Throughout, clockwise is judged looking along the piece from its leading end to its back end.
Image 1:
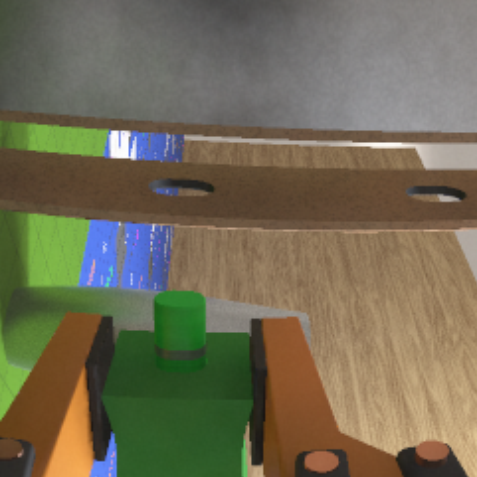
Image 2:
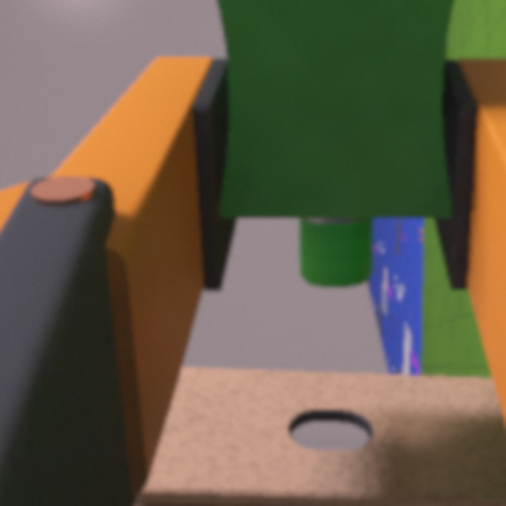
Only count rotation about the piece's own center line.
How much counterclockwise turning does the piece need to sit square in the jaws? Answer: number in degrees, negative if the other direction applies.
0
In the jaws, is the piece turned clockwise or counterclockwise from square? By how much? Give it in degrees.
0°
